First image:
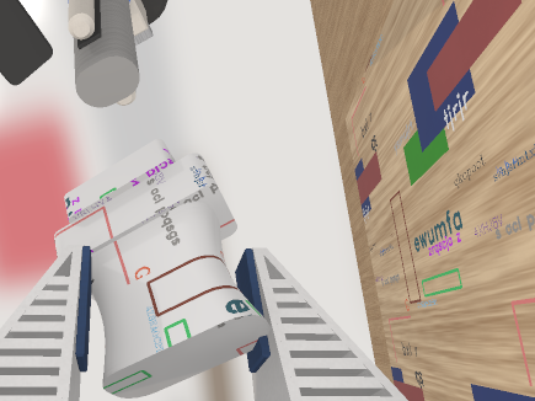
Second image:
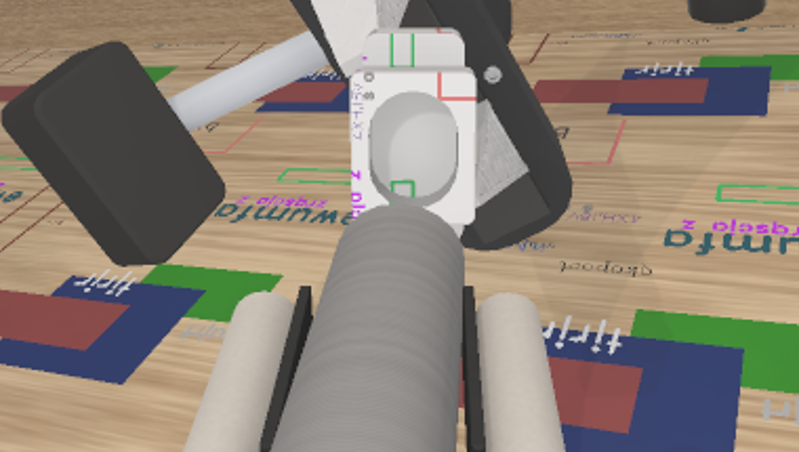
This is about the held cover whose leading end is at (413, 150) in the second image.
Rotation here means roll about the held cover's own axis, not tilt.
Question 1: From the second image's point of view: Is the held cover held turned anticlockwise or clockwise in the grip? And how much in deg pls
Clockwise, 30 deg
